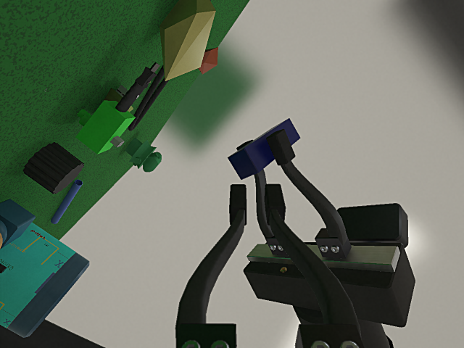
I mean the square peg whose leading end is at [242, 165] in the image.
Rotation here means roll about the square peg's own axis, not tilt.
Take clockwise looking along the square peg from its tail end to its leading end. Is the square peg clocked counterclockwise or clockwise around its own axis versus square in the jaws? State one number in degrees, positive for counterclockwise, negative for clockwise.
-8
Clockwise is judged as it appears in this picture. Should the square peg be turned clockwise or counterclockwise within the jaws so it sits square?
Clockwise
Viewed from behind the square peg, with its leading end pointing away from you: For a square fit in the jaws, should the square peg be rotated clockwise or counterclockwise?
Counterclockwise
